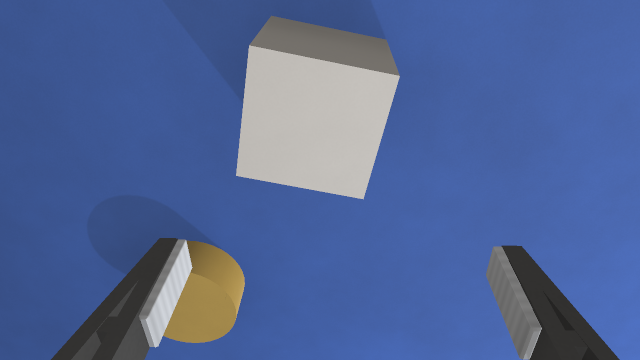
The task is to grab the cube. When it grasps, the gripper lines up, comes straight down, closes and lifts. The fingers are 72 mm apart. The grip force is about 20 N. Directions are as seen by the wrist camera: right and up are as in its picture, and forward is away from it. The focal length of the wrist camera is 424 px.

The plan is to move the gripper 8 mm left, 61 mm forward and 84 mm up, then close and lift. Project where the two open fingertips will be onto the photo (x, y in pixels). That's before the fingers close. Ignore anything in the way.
[218, 9] and [404, 9]

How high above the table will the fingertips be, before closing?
25 mm

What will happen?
The fingers miss it, and close on air.

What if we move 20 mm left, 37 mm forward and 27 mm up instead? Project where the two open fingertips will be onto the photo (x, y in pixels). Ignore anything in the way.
[163, 153] and [381, 156]

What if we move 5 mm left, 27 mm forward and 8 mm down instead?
[199, 263] and [435, 269]

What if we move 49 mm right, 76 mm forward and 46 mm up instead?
[359, 113] and [532, 115]

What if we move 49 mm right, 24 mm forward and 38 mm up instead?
[377, 114] and [623, 117]
